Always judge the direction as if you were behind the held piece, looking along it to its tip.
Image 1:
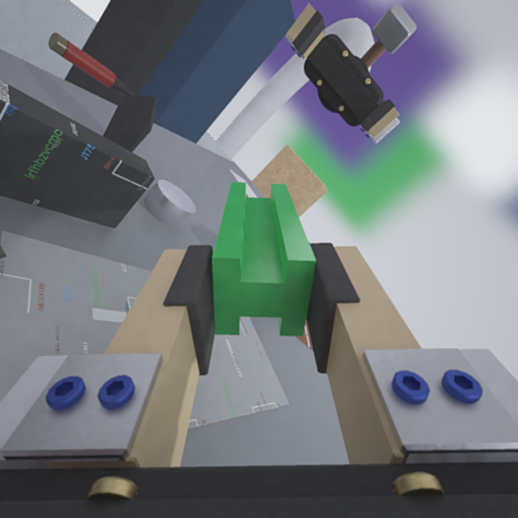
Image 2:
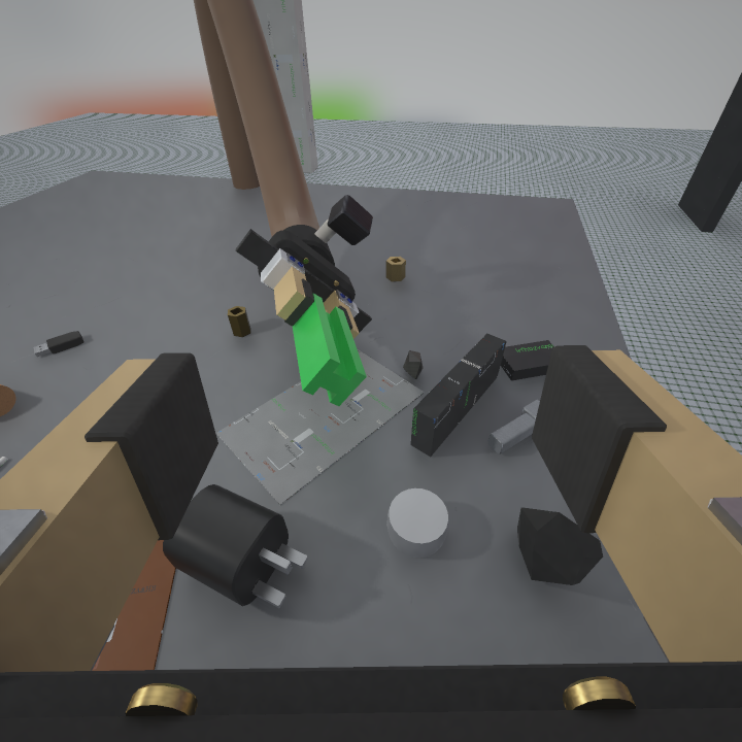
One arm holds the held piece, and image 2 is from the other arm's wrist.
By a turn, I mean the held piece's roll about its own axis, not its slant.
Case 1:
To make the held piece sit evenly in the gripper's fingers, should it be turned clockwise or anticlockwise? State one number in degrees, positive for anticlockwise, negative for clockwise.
+4
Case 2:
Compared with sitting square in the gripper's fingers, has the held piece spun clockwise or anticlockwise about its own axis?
clockwise
